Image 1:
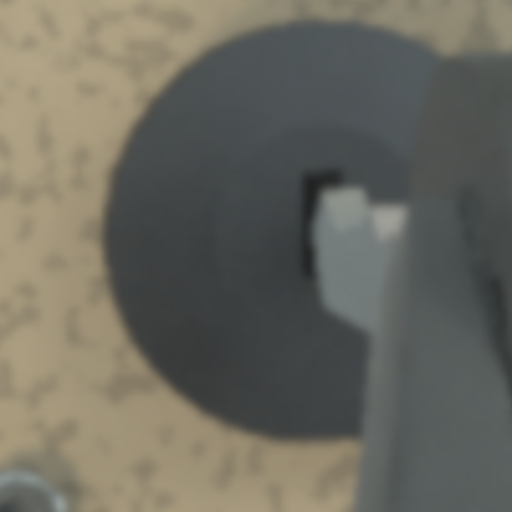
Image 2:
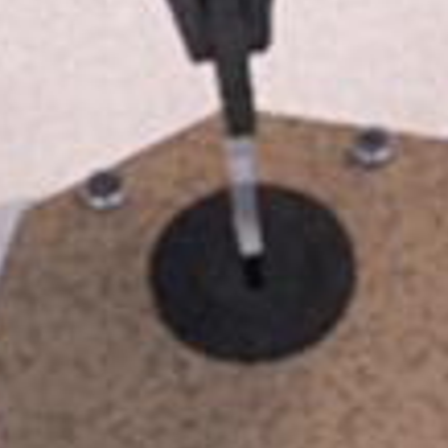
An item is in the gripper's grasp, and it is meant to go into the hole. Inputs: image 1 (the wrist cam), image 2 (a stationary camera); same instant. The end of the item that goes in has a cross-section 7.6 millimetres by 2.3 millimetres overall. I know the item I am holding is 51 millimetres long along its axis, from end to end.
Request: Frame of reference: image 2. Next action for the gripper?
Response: It's lined up and straight, so slide it straight in.
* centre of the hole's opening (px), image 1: (322,232)
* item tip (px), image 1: (335,239)
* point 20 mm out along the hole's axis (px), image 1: (393,259)
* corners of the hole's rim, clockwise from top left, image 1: (301,171), (343,169), (344,294), (302,296)
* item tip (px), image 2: (249,246)
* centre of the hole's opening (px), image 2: (251,265)
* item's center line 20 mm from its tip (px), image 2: (238,148)
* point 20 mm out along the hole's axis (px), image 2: (238,170)
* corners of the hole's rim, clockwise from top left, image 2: (237,243), (257,239), (266,288), (246,292)
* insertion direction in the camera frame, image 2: [0.01, 0.58, 0.82]
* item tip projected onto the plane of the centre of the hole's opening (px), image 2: (252,265)
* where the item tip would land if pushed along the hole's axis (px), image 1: (322,234)
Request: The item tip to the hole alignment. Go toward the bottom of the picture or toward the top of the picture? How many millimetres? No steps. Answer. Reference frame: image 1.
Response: 0.1 mm up
